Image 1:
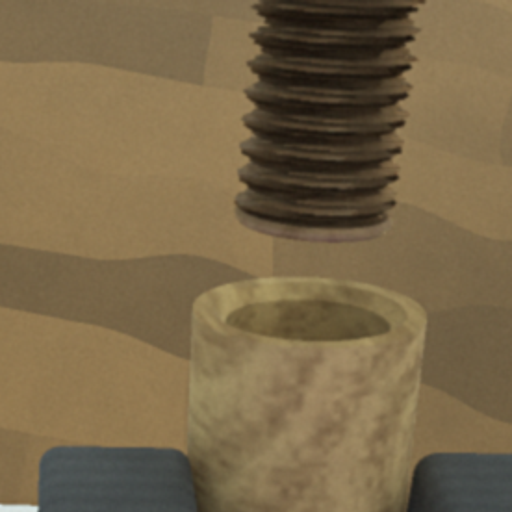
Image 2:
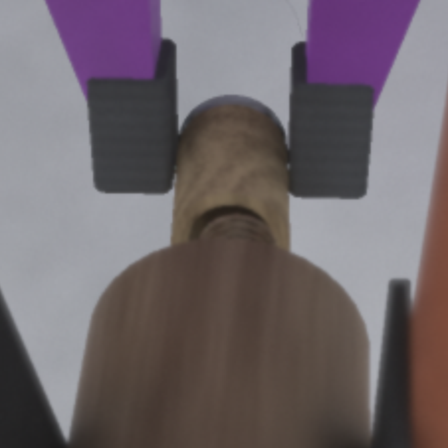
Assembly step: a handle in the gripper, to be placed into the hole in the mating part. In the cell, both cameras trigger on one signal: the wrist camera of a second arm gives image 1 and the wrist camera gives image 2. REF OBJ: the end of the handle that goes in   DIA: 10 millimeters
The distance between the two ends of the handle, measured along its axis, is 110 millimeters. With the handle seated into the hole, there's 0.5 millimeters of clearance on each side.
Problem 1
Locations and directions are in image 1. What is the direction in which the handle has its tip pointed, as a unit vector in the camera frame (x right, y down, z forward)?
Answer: [-0.04, 0.89, 0.45]
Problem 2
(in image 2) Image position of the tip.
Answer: (238, 247)
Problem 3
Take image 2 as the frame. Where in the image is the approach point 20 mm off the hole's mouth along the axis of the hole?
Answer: (228, 346)
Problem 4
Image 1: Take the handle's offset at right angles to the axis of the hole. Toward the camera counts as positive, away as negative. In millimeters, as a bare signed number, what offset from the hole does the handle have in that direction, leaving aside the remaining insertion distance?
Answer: 4.8
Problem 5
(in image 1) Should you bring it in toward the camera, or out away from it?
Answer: Out away from it
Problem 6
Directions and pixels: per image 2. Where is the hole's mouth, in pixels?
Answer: (230, 246)
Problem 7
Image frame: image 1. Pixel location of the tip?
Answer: (311, 223)
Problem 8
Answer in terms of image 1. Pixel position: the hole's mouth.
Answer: (308, 310)
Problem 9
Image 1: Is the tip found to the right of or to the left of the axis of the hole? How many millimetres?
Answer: left, 0.2 mm
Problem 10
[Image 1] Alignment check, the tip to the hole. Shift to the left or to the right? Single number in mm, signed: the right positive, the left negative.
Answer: 0.2
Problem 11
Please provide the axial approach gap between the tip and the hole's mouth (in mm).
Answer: 7.0 mm
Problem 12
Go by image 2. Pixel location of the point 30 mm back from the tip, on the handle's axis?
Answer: (223, 417)
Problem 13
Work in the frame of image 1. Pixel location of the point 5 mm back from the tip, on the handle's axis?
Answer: (321, 140)
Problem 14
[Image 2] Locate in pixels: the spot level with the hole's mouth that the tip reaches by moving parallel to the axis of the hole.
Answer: (238, 214)
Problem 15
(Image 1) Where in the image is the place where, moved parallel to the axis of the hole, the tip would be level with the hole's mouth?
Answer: (303, 333)
